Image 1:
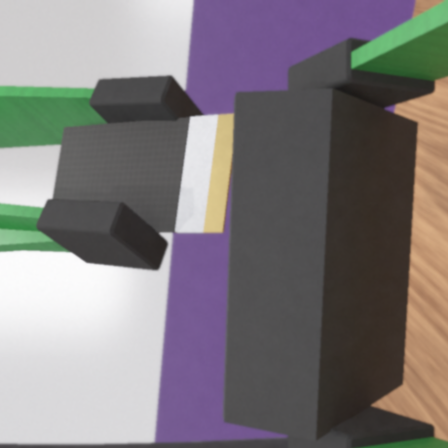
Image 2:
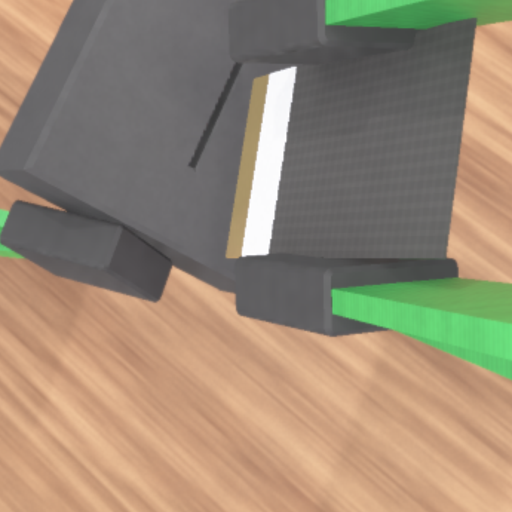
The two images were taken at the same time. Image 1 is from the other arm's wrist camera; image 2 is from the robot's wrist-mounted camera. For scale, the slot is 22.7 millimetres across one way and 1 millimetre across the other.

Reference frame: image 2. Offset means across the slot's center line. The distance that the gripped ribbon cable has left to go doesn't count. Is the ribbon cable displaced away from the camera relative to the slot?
No
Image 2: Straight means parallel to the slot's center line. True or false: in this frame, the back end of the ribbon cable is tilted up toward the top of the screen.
True
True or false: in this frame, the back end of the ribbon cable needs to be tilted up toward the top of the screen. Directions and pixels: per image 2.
False
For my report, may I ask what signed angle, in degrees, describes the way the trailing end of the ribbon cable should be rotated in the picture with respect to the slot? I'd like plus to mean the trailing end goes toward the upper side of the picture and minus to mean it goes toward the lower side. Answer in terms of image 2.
-3.5°
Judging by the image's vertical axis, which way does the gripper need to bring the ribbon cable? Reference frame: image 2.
Up
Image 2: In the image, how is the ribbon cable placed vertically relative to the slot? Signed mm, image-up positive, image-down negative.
-10 mm
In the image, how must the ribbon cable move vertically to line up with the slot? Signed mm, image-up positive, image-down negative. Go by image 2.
+10 mm
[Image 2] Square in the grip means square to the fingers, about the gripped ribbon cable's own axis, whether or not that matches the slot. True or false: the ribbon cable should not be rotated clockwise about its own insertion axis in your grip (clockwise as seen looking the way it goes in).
True
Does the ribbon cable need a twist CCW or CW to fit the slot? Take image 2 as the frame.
It needs a 14.9° twist CW.
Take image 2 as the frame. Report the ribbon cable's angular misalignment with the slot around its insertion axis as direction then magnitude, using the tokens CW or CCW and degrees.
CCW 14.9
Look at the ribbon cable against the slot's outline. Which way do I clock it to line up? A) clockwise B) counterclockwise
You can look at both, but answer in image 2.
A
